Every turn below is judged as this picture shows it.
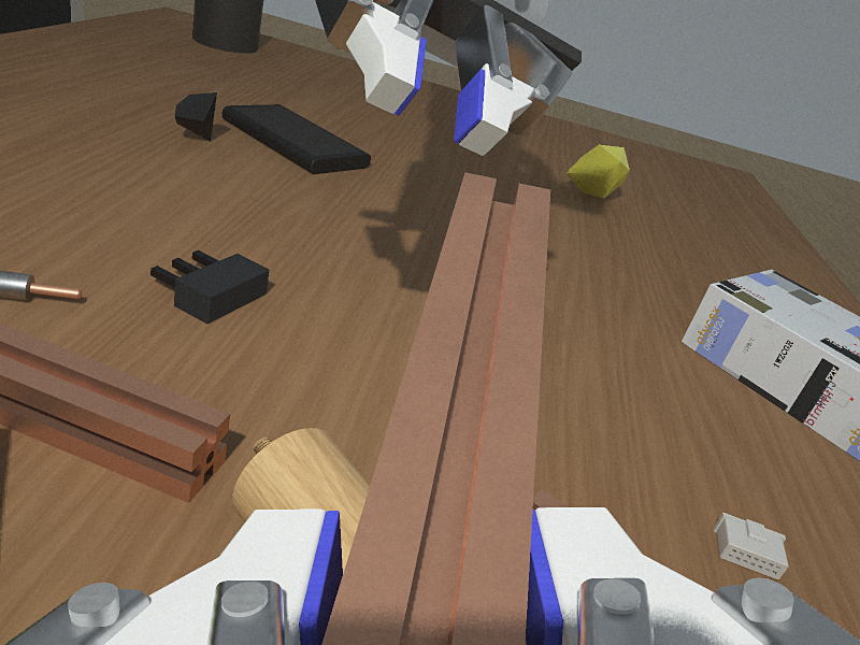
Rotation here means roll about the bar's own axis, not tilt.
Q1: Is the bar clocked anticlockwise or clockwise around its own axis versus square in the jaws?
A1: clockwise
